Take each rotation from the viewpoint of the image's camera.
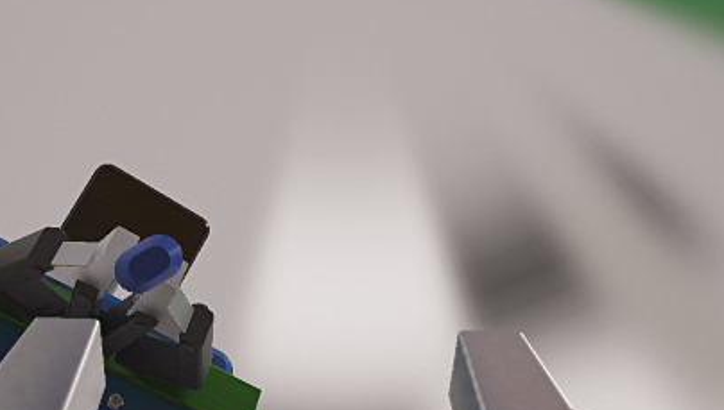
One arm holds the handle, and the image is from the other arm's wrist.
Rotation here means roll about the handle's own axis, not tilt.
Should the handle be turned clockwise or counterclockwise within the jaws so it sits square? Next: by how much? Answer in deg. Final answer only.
counterclockwise, 31°
